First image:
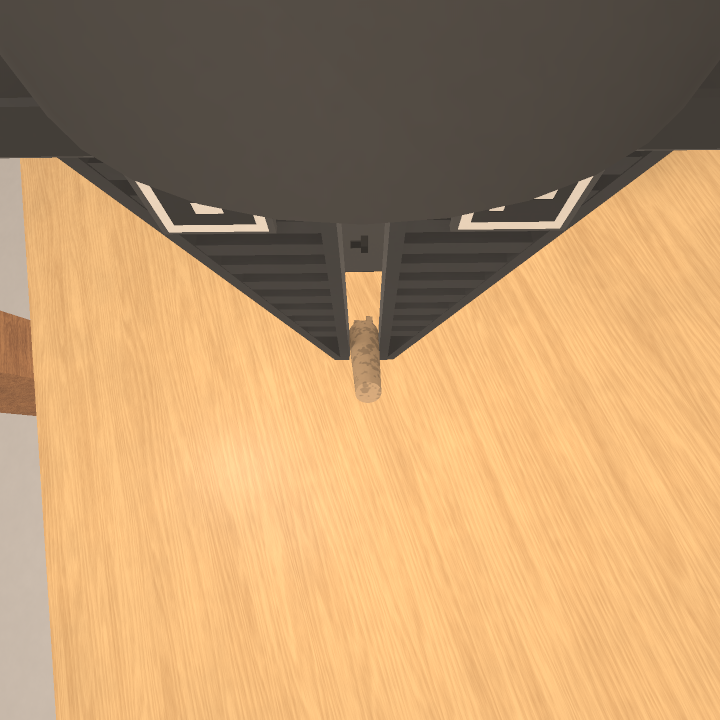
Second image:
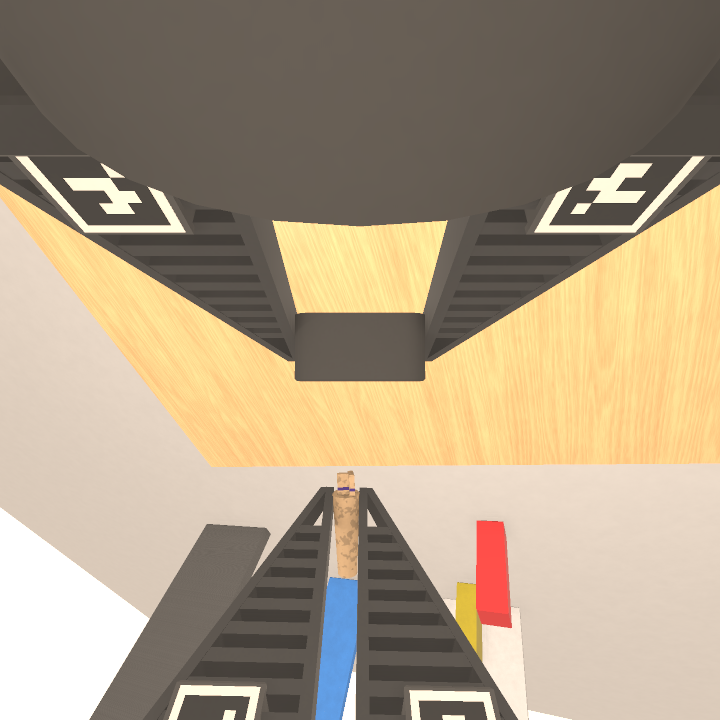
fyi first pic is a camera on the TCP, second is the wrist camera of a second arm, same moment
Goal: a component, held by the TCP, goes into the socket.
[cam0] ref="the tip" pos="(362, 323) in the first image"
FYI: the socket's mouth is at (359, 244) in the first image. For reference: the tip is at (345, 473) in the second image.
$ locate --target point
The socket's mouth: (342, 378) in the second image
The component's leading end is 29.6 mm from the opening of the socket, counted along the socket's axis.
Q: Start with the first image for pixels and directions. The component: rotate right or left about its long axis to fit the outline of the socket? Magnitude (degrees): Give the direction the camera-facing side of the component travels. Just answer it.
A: left, 7°
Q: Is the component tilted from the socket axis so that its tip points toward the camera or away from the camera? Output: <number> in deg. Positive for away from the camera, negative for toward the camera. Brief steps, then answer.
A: If it were straight, the component would be seen about 32° from end-on
It's seen about 32° from end-on
Its back end leans 32 - 32 = 0°
Answer: 0
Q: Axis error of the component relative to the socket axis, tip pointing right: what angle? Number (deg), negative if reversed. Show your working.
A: Tip at (362, 323)
30 mm back along its center line: (368, 391)
If it were straight, that would be at (365, 391)
The difference has a component of 3.0 px right
At about 4.36 px/mm, that's 3.0 / 4.36 = 0.7 mm
Its back end leans asin(0.7 / 30) = 1° that way, so its tip points left
Answer: -1
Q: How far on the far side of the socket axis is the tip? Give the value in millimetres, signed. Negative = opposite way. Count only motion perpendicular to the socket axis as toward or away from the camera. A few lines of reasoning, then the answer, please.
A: The first image: tip at (362, 323), socket at (359, 244)
The second image: tip at (345, 473), socket at (342, 378)
Let g be the gap along the axis, d the offset away from the first image's camera, and s the offset to the right in the first image
s ≈ -0.1 mm
In the first image it looks 22.0 mm out along the axis: 0.34 g + 0.94 d = 22.0
In the second image it looks 29.2 mm out along the axis: 1.0 g - 0.03 d = 29.2
Solving: g = 29.6 mm, d = 12.7 mm
Answer: 12.7
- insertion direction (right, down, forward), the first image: [-0.02, -0.60, 0.80]
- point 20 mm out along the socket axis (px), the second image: (342, 451)
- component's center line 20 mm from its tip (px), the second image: (346, 538)
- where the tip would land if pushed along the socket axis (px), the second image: (345, 377)
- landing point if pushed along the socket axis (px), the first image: (360, 279)
